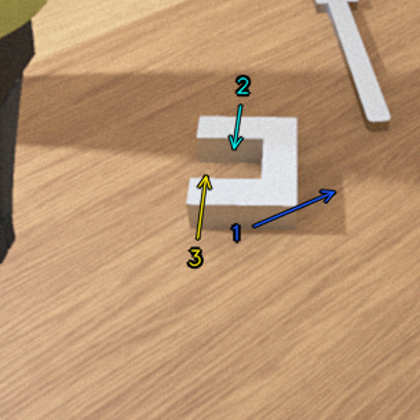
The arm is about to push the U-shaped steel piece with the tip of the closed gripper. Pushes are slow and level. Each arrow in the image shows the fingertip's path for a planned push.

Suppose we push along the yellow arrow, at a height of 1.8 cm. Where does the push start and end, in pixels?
From [197, 238] to [206, 176]

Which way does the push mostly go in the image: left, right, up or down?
up

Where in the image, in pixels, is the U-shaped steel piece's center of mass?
[253, 170]

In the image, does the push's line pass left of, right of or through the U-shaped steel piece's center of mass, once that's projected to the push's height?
Left of it

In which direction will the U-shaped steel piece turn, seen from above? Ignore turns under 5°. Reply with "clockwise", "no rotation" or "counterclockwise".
clockwise
